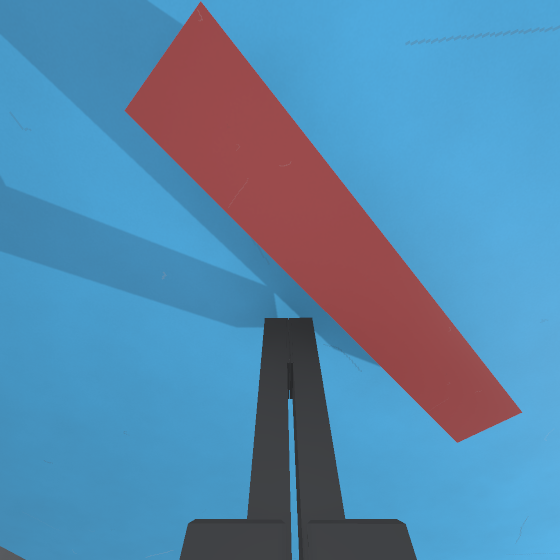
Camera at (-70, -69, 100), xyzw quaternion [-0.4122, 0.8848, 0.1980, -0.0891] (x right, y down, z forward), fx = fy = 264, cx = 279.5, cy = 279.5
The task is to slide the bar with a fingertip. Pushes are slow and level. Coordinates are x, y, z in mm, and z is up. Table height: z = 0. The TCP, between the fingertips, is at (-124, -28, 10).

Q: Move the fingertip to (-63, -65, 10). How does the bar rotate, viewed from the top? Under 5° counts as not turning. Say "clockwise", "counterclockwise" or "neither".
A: clockwise

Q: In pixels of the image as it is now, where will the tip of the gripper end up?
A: (255, 149)

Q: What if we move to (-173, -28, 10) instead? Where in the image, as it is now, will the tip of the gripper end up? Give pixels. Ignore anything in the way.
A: (354, 400)

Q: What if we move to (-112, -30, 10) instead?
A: (274, 314)
